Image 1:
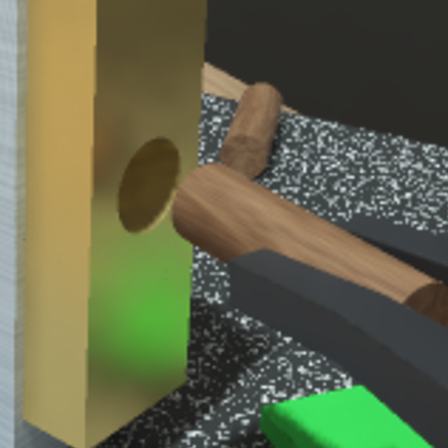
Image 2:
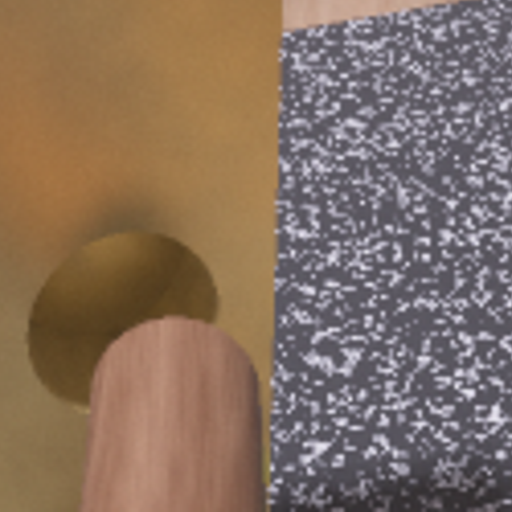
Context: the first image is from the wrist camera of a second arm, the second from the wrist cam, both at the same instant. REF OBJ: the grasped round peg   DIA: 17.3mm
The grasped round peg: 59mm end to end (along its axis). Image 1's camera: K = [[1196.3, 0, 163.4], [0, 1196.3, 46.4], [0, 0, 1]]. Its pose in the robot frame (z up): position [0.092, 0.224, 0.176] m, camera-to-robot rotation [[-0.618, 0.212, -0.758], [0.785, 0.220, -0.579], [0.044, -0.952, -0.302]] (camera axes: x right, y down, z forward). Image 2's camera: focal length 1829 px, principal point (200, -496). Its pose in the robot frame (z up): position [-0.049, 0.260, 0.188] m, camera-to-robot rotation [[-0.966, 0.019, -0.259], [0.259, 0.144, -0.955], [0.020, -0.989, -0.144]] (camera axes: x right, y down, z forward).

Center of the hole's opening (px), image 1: (150, 186)
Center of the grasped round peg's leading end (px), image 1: (204, 202)
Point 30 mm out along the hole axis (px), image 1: (269, 230)
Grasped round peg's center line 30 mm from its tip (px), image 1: (304, 261)
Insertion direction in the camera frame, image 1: [-0.79, -0.22, 0.58]
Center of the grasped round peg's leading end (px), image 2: (175, 395)
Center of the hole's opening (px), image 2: (124, 324)
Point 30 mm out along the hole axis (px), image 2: (195, 510)
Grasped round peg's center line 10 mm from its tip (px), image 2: (174, 461)
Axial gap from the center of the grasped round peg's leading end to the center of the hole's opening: 12 mm
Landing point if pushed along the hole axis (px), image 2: (147, 325)
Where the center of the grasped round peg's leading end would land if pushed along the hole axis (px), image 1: (157, 185)
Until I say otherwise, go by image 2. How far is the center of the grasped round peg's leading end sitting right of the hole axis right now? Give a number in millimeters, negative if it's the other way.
2
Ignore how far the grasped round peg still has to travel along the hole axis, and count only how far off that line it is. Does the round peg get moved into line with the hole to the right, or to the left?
left
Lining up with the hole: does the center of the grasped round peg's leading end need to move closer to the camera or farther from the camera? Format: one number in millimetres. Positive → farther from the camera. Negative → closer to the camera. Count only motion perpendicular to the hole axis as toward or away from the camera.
-1
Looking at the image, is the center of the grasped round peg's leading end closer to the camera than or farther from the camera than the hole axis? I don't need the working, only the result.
Farther
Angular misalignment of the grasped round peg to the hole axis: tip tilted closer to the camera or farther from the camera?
Farther
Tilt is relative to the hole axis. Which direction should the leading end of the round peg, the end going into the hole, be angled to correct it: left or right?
left
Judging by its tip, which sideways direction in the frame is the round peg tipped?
Right
